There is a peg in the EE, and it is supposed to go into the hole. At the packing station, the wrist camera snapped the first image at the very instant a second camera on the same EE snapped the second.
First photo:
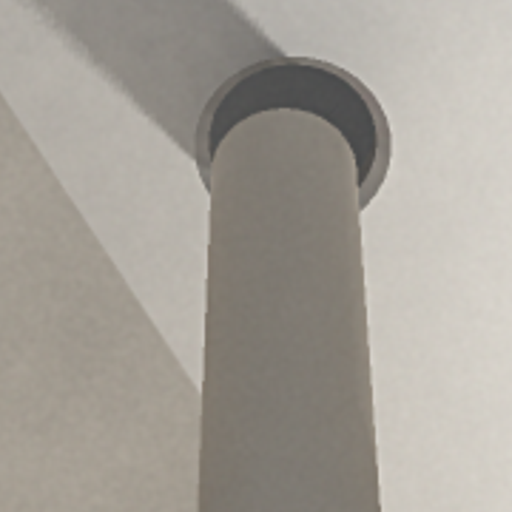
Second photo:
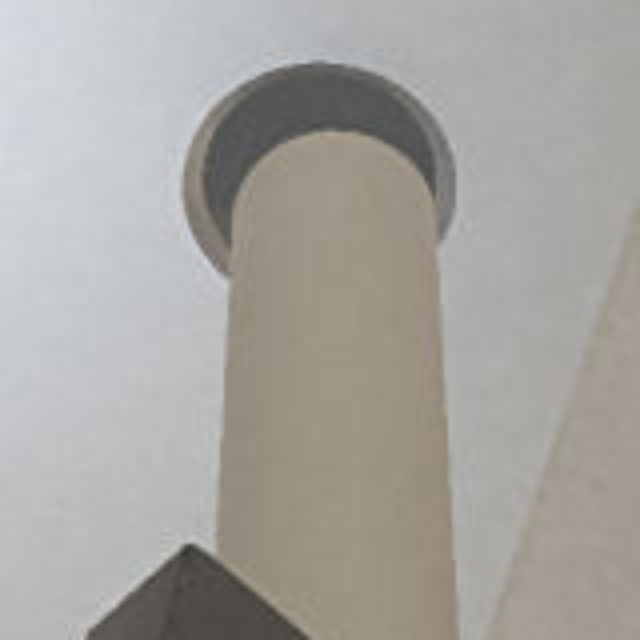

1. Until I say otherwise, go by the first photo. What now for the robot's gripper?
It's lined up and straight, so slide it straight in.
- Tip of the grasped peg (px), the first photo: [284, 175]
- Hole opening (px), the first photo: [292, 147]
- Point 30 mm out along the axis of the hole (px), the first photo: [295, 351]
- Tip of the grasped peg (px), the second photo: [334, 223]
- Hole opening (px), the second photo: [319, 188]
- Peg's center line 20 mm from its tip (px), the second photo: [334, 416]
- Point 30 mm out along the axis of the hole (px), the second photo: [319, 485]
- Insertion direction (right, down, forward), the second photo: [0.01, -0.43, 0.90]
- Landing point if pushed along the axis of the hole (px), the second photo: [334, 191]
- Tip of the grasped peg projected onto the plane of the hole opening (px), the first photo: [284, 153]
